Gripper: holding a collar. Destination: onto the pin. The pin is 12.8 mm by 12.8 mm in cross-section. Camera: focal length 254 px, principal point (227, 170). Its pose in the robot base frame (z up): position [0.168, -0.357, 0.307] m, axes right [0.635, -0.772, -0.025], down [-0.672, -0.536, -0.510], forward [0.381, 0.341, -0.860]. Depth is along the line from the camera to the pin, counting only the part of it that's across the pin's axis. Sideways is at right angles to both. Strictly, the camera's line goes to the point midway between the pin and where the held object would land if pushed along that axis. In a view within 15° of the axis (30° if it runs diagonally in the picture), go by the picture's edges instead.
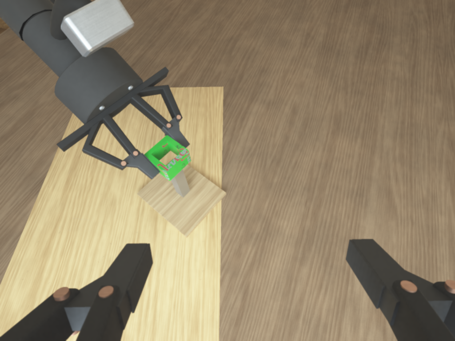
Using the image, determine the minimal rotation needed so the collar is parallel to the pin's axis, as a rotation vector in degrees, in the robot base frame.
[0, 0, 0]
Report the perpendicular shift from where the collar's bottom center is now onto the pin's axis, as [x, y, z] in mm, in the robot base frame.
[-0.4, -3.9, 0.0]
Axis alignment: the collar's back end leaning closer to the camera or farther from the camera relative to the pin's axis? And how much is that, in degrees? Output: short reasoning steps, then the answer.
If it were straight, the collar would be seen about 35° from end-on
It's seen about 35° from end-on
Its back end leans 35 - 35 = 0°
So: 0°
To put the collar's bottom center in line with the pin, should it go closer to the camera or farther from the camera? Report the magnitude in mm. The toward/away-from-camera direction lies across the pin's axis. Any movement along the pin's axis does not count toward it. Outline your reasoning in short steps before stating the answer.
Bottom at (170, 162), pin at (172, 164)
Gap along the axis ≈ 0.2 mm
Pushed straight on, it lands at (170, 162)
Its miss has a component of 2.8 px farther from the camera
Scale that way ≈ 0.75 px/mm
Offset = 2.8 / 0.75 = 3.7 mm
So: Closer, 3.7 mm
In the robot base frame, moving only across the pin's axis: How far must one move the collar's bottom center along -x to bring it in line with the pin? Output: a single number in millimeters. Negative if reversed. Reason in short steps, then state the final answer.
Move right ≈ 1.4 mm, along [0.90, -0.44, 0.00]
Move farther from the camera ≈ -3.7 mm, along [0.44, 0.90, 0.00]
x: 1.4 × 0.9 + -3.7 × 0.44 = -0.4 mm
So: 0.4
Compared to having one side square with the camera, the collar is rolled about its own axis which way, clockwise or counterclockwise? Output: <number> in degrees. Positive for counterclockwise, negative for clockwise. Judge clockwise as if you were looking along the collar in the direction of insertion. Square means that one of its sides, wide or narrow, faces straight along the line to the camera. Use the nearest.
26
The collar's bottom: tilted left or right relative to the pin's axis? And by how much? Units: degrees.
0°
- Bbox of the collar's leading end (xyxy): [148, 145, 191, 181]
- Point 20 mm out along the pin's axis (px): (168, 154)
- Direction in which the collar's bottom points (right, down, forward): [0.02, 0.51, 0.86]
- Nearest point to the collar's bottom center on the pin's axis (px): (172, 164)
